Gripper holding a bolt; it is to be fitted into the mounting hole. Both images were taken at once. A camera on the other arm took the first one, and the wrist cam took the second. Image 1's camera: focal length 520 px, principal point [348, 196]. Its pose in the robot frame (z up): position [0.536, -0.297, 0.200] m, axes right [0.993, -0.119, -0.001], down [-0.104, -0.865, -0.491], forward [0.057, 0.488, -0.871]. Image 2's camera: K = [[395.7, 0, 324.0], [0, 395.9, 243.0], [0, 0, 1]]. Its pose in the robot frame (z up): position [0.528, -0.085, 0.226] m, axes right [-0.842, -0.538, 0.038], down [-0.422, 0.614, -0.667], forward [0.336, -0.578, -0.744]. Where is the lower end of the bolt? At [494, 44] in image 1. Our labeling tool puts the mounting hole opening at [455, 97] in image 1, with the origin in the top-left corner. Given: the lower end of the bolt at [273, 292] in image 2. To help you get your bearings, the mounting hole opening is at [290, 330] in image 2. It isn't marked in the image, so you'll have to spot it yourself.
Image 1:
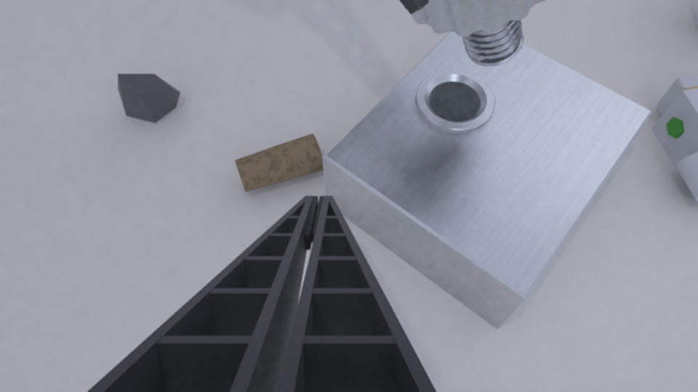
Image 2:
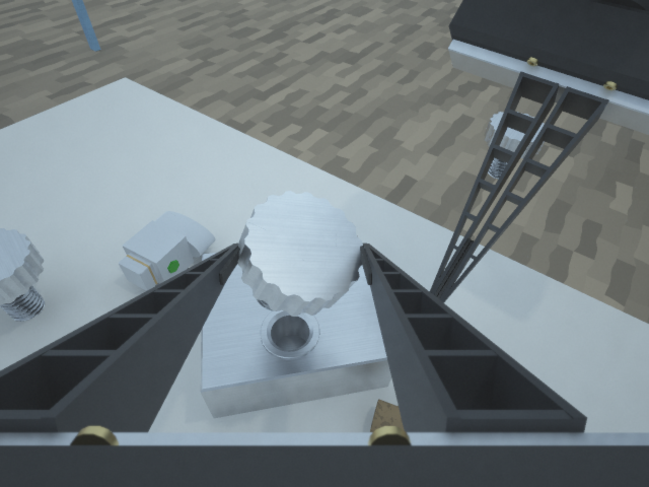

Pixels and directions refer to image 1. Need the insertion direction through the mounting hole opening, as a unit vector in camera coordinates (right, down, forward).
[0.00, 0.49, 0.87]
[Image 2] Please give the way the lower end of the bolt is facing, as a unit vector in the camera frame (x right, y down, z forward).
[-0.36, 0.48, 0.80]
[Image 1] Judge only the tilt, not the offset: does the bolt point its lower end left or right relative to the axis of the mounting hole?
Right
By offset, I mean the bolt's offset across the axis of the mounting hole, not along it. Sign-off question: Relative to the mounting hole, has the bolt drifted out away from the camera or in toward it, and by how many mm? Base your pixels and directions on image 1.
Out away from the camera, 3.9 mm
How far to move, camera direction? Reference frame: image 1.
3.9 mm toward the camera.
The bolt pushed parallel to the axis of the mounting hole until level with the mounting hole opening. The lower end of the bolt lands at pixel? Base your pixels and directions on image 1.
[477, 95]
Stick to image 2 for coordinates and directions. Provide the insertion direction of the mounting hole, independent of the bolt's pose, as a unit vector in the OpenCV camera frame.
[-0.04, 0.67, 0.74]
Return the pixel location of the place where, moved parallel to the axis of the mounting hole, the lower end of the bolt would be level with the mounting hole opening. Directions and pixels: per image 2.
[276, 321]
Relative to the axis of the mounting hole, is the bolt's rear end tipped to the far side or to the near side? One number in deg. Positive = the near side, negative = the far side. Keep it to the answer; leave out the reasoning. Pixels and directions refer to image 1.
11
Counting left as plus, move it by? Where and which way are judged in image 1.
8.1 mm
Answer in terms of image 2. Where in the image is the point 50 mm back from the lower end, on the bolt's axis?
[307, 242]
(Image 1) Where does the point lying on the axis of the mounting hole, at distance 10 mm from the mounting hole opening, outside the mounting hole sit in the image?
[460, 80]
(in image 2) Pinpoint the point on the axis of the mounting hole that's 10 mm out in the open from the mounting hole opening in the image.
[289, 320]
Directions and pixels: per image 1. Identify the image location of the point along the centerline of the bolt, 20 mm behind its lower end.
[486, 4]
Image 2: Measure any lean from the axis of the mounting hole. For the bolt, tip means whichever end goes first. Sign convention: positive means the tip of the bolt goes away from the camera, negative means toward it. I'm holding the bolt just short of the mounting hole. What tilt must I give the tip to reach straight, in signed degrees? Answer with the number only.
-13
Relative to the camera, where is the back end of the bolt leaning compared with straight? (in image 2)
Toward the camera
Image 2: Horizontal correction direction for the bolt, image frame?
right
